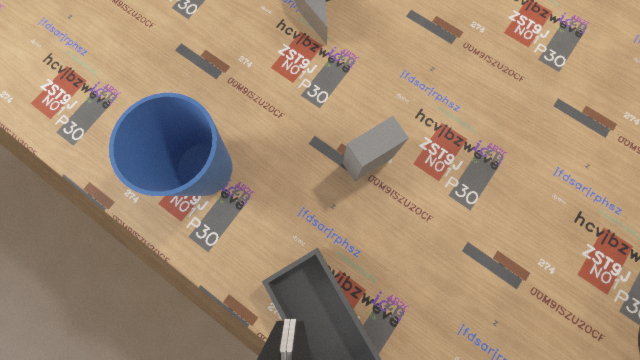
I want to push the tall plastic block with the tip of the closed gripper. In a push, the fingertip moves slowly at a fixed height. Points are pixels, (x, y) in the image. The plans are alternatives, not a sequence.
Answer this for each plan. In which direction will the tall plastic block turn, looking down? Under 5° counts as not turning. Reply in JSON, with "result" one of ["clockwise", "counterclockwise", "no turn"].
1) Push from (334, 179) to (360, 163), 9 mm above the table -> {"result": "no turn"}
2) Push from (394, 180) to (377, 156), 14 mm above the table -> {"result": "counterclockwise"}
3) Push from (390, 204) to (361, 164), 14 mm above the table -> {"result": "clockwise"}
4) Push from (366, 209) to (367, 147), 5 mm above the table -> {"result": "clockwise"}
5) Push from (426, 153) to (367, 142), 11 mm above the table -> {"result": "counterclockwise"}
